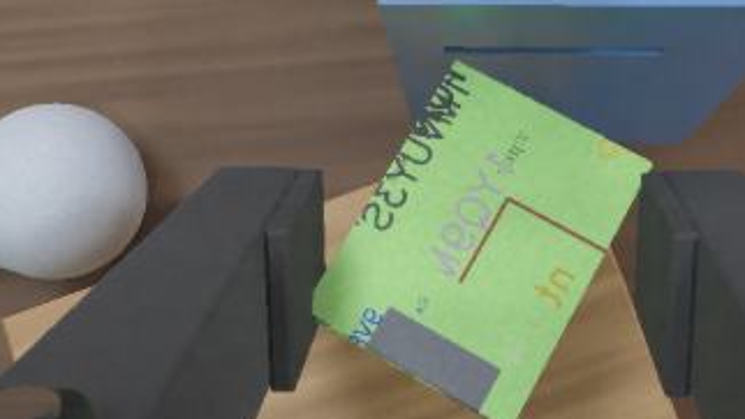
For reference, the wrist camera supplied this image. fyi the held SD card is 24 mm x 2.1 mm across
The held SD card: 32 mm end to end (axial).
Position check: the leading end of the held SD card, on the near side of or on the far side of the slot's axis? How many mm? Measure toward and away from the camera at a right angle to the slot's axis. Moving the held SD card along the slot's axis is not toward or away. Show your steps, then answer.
Leading end at [552, 113], slot at [552, 51]
Gap along the axis ≈ 7.7 mm
Pushed straight in, it lands at [552, 44]
Its miss has a component of 6.1 px to the near side
Scale that way ≈ 2.46 px/mm
Offset = 6.1 / 2.46 = 2.5 mm
Answer: 2.5 mm to the near side
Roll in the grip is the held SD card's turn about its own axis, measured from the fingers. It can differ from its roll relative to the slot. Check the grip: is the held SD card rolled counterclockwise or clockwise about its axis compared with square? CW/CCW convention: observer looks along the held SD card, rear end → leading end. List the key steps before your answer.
Across its leading end, its midline runs from [456, 62] to [651, 165]
Square in the fingers, that would run from [456, 64] to [652, 163]
So it's rolled about 3° clockwise
Answer: clockwise
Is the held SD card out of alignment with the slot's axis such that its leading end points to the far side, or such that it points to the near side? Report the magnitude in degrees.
12° to the far side
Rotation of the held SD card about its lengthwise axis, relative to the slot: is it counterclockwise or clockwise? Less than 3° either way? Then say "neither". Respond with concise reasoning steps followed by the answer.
Across its leading end, its midline runs from [456, 62] to [651, 165]
Matched to the slot, that would run from [456, 62] to [651, 165]
So it's rolled about 0°
Answer: neither
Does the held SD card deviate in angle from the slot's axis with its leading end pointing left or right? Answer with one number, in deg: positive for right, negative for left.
28
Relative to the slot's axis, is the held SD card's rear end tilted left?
yes
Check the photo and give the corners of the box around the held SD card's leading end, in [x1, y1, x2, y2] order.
[456, 58, 653, 168]
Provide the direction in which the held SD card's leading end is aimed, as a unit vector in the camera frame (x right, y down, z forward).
[0.49, -0.82, 0.29]
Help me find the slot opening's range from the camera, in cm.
12.6 cm
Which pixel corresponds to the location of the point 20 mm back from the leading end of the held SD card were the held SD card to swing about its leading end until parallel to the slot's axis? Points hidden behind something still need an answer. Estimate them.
[553, 298]
